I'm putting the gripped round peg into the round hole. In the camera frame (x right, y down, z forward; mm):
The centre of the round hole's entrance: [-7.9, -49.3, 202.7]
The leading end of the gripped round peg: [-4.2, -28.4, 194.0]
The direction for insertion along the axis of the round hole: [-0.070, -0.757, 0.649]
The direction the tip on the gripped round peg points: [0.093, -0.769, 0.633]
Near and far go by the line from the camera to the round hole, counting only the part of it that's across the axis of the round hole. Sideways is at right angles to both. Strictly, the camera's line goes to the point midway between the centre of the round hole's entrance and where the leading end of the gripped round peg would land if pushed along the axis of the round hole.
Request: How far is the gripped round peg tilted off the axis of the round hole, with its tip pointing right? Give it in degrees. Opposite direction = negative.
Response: 9.4
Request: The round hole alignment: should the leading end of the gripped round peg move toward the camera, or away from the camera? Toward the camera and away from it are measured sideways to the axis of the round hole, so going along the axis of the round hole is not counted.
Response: Toward
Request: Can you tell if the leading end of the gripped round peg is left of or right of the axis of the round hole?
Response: Right
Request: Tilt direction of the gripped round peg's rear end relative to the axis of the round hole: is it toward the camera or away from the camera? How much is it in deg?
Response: 0.8° away
